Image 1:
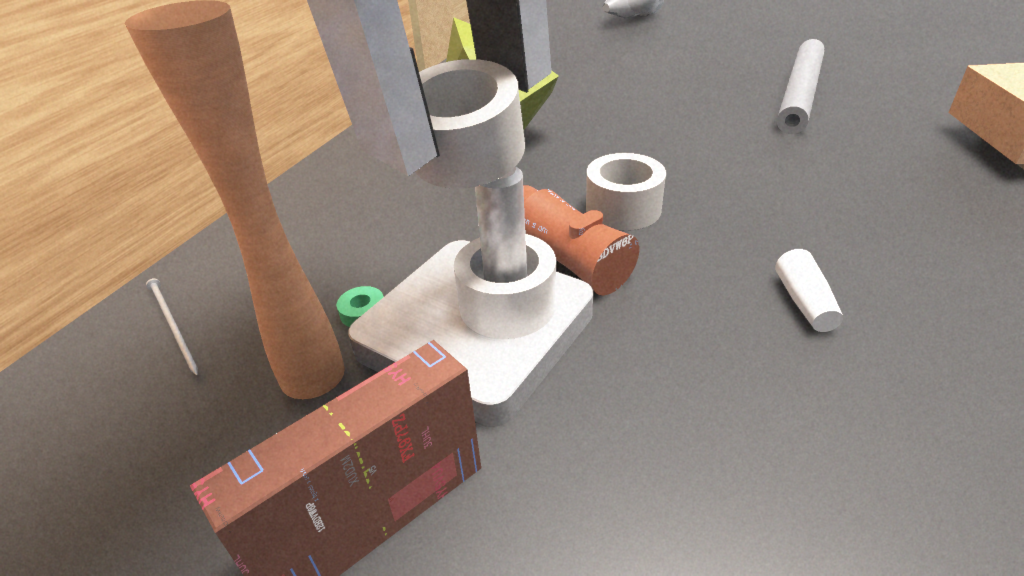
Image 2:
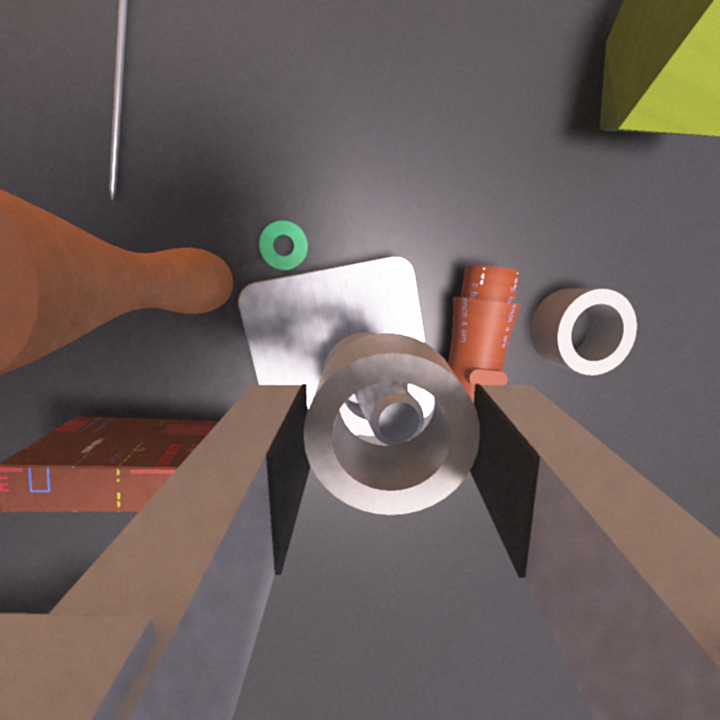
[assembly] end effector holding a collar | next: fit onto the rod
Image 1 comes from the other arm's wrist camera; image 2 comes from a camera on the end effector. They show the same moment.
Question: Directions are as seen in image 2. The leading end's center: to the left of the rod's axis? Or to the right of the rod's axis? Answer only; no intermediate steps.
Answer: left

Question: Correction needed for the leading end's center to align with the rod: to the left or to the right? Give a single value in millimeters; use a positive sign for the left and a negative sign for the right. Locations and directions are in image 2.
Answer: -4.7

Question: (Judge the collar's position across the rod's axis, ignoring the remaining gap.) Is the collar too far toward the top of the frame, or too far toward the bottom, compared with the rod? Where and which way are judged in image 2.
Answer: Too far toward the top

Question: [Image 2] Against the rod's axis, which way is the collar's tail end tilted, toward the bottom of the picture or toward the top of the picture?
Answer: down

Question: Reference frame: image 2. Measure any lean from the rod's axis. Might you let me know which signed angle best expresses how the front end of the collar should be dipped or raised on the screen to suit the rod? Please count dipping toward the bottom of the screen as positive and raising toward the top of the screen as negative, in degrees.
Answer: +4°

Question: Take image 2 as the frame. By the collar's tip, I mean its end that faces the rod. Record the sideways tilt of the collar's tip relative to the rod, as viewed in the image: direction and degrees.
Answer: Right, 10°
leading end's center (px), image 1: (467, 151)
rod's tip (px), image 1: (497, 170)
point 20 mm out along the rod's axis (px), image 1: (493, 107)
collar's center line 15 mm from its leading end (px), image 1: (459, 108)
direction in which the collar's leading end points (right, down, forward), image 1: [0.12, 0.65, 0.75]
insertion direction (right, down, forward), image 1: [0.05, 0.77, 0.63]
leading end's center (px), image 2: (386, 401)
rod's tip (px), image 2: (399, 422)
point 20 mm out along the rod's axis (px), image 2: (421, 453)
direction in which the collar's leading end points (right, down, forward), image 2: [0.02, -0.26, 0.97]
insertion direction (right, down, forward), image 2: [-0.15, -0.19, 0.97]
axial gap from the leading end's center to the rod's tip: 5.8 mm
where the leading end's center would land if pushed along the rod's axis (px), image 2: (382, 395)
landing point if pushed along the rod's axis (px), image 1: (469, 168)

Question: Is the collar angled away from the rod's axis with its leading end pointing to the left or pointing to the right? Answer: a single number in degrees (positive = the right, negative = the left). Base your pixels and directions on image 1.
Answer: +5

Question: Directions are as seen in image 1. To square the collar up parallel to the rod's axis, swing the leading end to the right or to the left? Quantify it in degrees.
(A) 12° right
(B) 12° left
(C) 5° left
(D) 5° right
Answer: C
